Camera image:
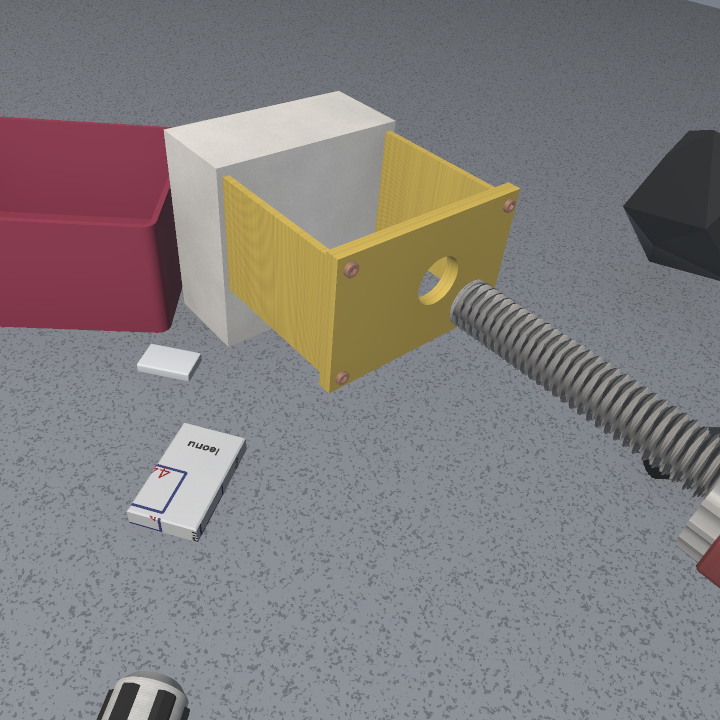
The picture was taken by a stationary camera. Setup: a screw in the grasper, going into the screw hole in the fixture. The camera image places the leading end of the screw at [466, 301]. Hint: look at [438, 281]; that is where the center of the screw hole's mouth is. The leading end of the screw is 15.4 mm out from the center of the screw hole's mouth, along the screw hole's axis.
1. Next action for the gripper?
It's lined up and straight, so push it straight in.

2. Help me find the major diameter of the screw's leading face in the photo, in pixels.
49

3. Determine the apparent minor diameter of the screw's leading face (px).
23

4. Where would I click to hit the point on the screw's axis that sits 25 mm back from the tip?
[518, 336]

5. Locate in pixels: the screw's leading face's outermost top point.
[481, 281]

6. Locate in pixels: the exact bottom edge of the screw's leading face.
[452, 321]

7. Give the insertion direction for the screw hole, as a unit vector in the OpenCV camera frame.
[-0.64, -0.55, 0.54]

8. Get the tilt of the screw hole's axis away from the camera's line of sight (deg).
59

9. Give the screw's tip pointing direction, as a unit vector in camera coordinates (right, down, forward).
[-0.64, -0.55, 0.54]

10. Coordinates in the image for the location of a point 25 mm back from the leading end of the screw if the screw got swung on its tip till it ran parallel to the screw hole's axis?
[518, 336]

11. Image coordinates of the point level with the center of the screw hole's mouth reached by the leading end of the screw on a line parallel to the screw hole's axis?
[437, 281]
